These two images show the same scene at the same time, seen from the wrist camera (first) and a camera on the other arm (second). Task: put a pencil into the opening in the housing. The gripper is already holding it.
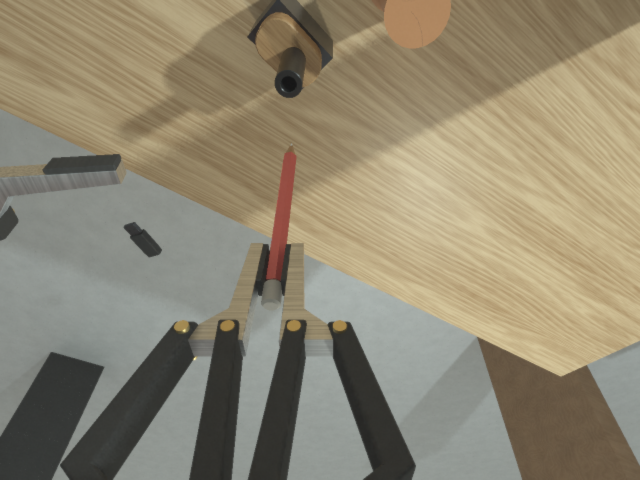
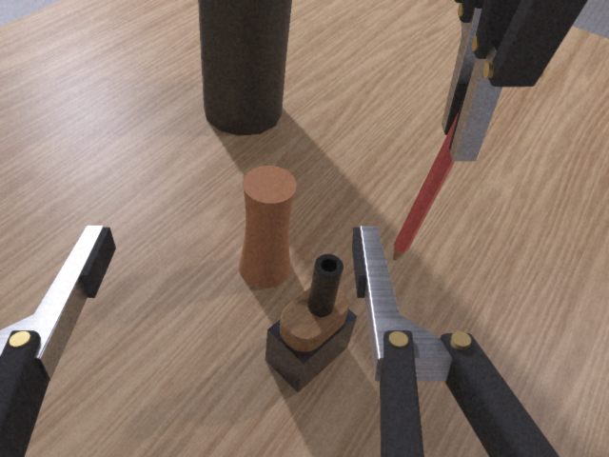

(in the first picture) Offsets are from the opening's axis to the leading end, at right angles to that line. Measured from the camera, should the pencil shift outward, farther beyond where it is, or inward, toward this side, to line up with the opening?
Inward

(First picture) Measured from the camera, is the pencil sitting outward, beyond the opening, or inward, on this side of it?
Outward

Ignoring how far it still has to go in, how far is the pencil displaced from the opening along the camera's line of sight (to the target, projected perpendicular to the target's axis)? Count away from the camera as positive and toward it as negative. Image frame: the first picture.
+31.0 mm

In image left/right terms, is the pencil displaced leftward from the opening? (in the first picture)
No

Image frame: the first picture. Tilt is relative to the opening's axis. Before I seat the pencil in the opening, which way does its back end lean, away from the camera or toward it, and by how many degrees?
Away from the camera, by 5.1 degrees.

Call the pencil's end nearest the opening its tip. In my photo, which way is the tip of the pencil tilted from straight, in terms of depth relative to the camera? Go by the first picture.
Toward the camera
